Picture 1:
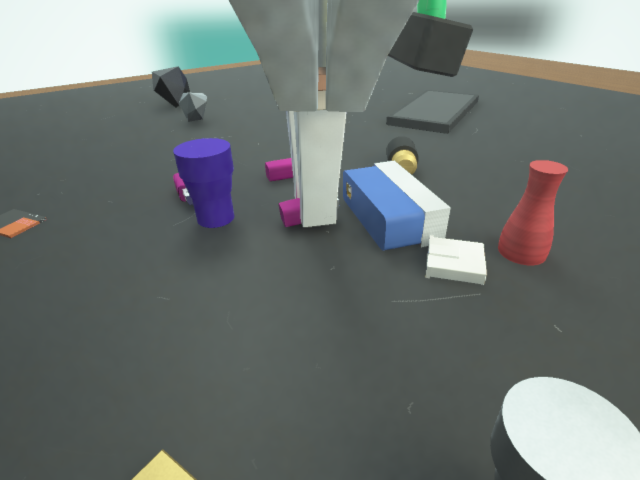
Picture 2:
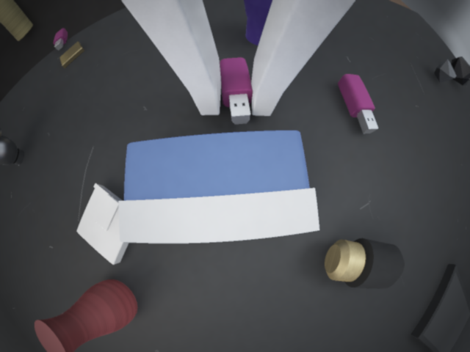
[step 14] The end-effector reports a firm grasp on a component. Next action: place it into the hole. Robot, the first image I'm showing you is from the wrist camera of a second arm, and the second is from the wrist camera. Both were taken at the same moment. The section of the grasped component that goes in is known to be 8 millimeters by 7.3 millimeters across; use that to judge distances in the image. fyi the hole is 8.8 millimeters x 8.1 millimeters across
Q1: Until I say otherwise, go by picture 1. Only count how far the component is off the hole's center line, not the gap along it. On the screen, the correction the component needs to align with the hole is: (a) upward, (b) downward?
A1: (a) upward
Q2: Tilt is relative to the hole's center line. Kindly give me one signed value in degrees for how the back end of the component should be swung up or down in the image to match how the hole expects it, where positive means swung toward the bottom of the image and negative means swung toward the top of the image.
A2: -4°
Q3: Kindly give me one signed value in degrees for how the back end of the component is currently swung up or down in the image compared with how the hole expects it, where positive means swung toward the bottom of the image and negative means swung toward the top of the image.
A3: +4°
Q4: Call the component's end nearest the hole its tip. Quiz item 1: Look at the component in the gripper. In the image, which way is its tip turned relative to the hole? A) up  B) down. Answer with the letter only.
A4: A
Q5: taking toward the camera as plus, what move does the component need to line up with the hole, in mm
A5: -9 mm
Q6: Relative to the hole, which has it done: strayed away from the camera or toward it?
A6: toward
